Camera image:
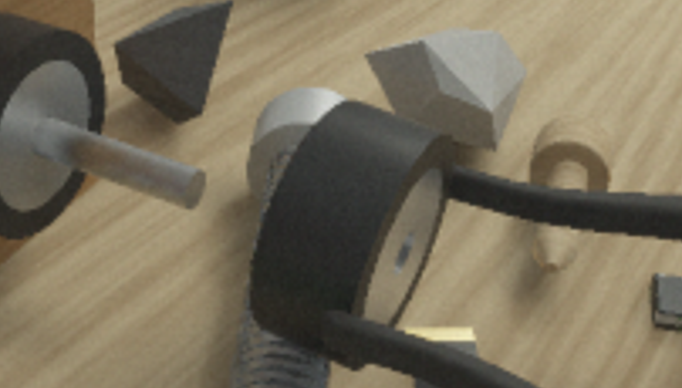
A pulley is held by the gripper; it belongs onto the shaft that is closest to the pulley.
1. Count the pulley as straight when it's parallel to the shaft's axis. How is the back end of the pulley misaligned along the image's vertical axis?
Tilted down
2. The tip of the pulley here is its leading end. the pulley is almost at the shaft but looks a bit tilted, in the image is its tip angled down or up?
its tip is angled up.
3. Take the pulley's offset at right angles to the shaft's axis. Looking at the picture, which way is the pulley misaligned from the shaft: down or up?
Up
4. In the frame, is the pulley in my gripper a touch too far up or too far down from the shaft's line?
up
